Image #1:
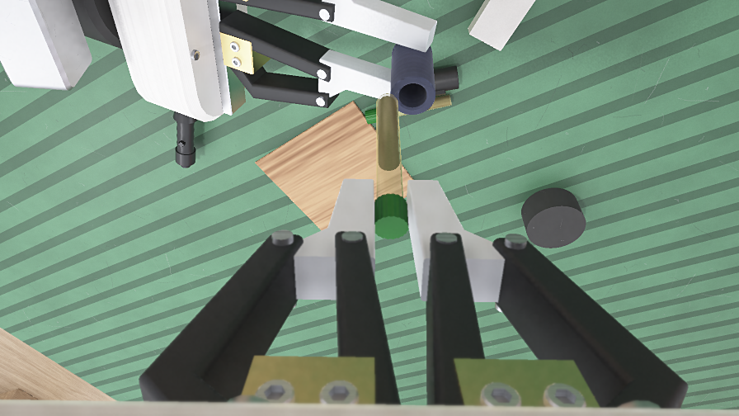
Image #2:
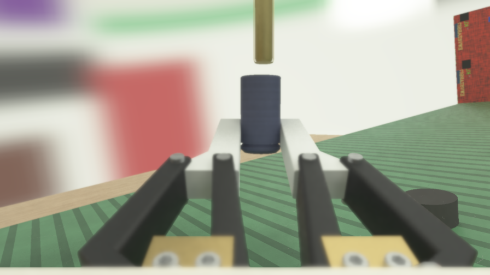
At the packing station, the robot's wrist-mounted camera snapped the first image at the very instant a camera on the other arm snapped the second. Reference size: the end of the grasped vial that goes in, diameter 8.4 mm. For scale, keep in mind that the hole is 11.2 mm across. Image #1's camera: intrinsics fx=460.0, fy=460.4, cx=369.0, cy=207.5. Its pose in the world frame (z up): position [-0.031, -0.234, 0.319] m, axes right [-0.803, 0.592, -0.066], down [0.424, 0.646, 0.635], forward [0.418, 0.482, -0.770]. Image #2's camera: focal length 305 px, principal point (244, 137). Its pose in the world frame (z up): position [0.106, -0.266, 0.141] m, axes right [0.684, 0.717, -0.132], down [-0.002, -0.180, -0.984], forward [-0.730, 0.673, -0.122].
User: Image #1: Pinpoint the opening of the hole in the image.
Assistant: (412, 96)
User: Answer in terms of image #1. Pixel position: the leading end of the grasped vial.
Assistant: (387, 101)
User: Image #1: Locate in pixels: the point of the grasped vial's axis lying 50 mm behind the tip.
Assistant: (389, 194)
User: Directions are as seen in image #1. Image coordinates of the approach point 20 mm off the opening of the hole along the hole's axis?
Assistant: (413, 128)
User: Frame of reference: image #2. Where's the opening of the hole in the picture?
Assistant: (260, 76)
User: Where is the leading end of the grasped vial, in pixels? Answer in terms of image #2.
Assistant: (263, 62)
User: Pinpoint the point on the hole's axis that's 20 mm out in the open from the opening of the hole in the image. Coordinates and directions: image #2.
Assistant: (260, 30)
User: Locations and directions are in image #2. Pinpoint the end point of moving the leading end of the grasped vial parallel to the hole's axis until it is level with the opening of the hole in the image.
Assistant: (263, 74)
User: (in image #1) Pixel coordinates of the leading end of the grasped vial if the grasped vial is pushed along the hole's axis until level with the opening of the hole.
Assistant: (387, 95)
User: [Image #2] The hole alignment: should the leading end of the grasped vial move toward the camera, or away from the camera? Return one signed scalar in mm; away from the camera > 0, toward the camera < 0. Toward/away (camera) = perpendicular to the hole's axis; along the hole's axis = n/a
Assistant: +9.9
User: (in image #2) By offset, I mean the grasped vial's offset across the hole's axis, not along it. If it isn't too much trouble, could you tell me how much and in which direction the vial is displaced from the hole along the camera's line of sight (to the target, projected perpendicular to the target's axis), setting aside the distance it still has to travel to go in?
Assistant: 9.9 mm toward the camera
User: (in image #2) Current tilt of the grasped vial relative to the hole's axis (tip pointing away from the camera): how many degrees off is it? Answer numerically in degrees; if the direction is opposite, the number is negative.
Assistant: -2
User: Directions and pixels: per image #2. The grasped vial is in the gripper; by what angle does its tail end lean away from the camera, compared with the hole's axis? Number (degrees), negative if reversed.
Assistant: +2
